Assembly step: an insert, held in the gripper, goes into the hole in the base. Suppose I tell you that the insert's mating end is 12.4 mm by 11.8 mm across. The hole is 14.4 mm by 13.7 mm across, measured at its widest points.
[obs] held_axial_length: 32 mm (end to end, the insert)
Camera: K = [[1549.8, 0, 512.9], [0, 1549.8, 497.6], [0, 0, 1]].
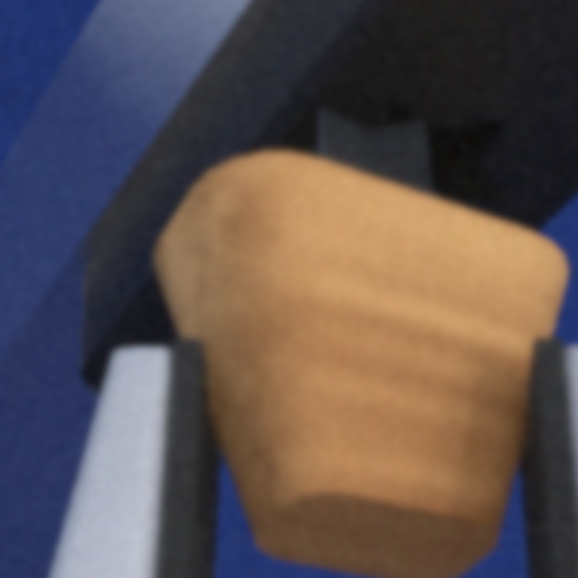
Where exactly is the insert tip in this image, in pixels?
x=361, y=161
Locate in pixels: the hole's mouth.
x=425, y=166
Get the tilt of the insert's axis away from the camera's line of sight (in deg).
49 degrees
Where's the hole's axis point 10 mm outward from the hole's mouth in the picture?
x=437, y=268
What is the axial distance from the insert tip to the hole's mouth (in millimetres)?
1.3 mm
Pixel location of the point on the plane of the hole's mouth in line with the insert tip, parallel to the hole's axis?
x=360, y=148
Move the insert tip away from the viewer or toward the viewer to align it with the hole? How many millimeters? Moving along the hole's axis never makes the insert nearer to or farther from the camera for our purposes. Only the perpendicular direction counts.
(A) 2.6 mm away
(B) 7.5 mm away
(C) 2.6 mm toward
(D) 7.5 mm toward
A
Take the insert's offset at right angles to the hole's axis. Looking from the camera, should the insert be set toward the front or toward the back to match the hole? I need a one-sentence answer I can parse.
It should be set toward the back.
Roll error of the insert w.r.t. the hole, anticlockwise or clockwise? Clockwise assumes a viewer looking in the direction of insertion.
Anticlockwise
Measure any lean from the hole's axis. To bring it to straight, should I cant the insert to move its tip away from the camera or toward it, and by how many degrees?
Tip away from the camera, 2°
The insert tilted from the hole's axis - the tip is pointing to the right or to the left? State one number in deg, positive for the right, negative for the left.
2
